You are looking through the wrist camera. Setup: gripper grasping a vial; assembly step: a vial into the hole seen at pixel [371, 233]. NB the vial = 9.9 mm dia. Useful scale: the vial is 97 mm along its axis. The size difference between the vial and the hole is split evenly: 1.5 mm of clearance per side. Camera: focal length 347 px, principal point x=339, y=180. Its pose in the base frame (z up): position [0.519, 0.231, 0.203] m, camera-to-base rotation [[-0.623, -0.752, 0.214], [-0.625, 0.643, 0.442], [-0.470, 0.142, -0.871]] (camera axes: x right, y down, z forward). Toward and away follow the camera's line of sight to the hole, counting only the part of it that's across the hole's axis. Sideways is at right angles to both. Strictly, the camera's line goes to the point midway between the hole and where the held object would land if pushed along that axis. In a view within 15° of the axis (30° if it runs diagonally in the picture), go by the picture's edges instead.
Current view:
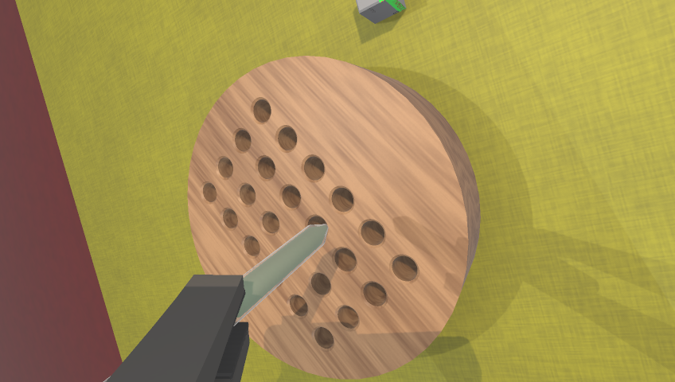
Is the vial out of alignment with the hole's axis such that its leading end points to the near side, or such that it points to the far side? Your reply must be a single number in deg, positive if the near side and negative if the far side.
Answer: 6
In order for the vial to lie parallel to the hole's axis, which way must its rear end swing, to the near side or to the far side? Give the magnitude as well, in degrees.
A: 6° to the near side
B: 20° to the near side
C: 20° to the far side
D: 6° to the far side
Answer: A
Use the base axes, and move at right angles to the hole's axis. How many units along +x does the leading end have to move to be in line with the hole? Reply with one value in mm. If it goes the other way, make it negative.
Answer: -13.0
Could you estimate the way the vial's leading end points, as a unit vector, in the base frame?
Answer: [0.11, -0.12, -0.99]
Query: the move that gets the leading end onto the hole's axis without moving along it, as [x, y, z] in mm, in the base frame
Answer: [-13.0, 4.1, 0.0]
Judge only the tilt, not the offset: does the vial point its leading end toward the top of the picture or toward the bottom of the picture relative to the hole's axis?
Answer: up
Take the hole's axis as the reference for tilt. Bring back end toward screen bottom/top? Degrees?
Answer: Toward screen top, 8°
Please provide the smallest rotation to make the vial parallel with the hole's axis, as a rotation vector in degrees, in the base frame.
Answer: [7, 7, 0]
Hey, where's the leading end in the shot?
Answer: x=325, y=226
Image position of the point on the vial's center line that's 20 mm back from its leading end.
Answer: x=298, y=249
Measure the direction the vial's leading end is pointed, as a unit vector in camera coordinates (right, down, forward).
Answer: [0.47, -0.31, 0.83]
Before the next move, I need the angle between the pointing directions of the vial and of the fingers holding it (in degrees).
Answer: 29°
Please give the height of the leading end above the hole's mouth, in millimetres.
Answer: 34.9 mm
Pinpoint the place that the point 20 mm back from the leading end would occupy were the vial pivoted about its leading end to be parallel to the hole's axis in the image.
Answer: x=298, y=240
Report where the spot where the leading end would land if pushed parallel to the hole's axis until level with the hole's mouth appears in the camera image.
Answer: x=360, y=208
